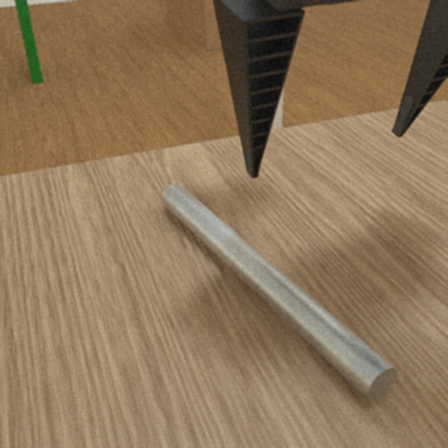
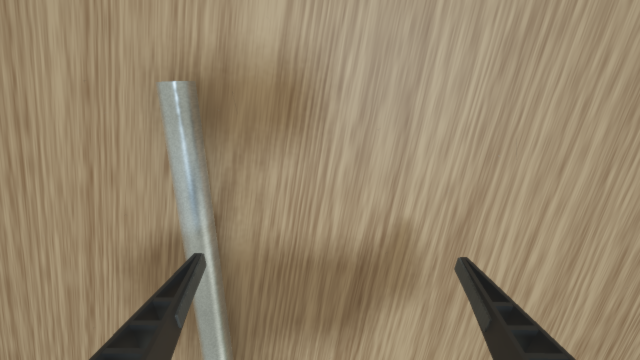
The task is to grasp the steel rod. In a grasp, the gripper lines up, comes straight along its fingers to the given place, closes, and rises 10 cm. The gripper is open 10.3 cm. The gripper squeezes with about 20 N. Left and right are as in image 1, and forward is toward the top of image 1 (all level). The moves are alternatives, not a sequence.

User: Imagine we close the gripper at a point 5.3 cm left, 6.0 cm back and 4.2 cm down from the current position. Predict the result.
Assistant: It's held firmly, and lifts cleanly.

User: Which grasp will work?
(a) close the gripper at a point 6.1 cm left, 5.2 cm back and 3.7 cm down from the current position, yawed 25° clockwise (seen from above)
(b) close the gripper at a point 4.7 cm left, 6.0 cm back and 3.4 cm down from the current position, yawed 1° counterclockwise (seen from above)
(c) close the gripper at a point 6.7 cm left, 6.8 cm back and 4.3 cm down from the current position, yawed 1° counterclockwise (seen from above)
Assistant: (c)

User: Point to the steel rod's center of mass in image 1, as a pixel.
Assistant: (253, 268)

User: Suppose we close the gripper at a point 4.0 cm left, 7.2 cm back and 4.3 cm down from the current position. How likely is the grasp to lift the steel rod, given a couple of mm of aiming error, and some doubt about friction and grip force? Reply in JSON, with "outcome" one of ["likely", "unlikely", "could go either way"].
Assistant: {"outcome": "likely"}

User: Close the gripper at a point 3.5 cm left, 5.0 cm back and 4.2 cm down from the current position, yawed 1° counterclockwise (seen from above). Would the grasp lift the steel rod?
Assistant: Yes

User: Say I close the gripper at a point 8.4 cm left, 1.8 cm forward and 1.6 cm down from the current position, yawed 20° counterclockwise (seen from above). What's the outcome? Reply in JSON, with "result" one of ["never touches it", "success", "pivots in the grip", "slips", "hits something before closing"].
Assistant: {"result": "never touches it"}

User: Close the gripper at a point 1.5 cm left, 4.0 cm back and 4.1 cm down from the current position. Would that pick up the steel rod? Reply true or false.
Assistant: true
